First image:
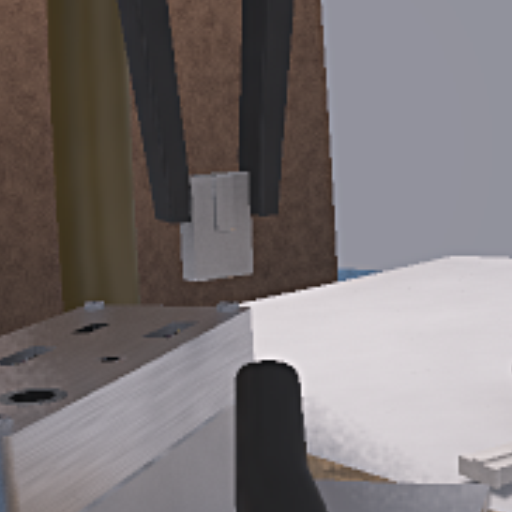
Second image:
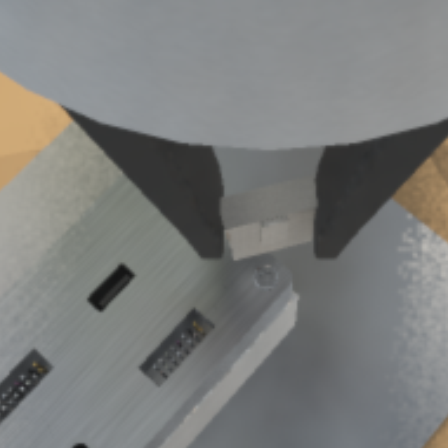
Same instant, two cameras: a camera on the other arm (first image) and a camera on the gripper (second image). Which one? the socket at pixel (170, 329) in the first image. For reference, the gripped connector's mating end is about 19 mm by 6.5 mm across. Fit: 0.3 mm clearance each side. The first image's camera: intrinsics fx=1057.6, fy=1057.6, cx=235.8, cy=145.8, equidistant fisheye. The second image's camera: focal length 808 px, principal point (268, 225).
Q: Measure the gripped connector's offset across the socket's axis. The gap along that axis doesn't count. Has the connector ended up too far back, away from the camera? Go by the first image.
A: Yes
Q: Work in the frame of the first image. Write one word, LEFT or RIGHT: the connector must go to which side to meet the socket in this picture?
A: LEFT
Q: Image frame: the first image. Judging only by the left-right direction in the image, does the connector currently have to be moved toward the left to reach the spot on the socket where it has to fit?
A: Yes
